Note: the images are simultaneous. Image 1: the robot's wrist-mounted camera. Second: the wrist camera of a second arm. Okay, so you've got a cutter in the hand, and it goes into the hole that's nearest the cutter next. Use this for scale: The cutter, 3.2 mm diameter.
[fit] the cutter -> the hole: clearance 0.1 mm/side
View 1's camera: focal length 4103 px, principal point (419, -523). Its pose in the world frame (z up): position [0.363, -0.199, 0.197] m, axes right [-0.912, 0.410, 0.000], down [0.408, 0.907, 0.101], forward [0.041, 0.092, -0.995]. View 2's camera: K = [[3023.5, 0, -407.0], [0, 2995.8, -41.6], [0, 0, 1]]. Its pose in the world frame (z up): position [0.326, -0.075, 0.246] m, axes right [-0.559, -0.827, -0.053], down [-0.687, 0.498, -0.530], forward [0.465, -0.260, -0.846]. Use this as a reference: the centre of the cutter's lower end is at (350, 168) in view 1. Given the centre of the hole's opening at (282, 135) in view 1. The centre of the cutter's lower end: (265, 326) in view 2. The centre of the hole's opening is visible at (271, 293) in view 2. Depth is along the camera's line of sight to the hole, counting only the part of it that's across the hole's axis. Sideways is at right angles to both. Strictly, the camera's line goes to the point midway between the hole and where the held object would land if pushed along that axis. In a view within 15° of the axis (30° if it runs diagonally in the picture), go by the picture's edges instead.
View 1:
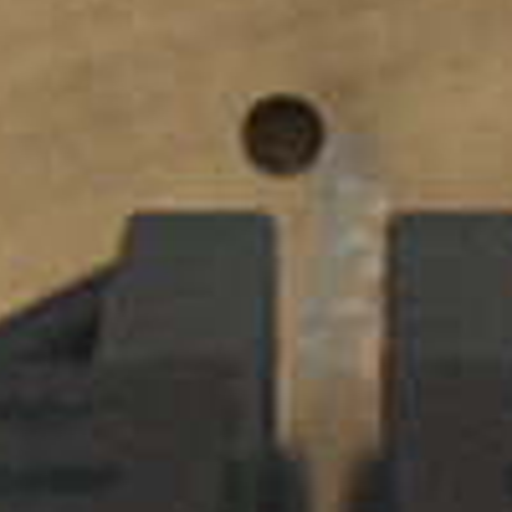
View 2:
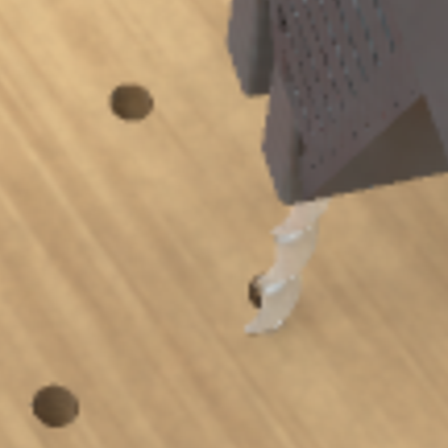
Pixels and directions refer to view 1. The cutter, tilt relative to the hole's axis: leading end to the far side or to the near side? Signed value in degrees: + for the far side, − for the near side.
0

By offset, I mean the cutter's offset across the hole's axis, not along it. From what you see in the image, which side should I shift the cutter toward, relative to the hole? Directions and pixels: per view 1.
The left
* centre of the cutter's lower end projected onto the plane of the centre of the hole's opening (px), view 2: (264, 327)
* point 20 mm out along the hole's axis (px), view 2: (310, 168)
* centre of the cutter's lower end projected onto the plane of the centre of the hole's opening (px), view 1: (350, 167)
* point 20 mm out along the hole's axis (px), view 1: (263, 286)
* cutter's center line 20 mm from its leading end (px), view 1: (340, 323)
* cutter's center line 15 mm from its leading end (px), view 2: (294, 236)

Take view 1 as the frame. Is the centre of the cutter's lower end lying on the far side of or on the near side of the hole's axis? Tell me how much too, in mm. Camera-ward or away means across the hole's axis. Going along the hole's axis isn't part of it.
1.0 mm to the far side

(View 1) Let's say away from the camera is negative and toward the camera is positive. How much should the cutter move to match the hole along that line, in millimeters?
+1.0 mm
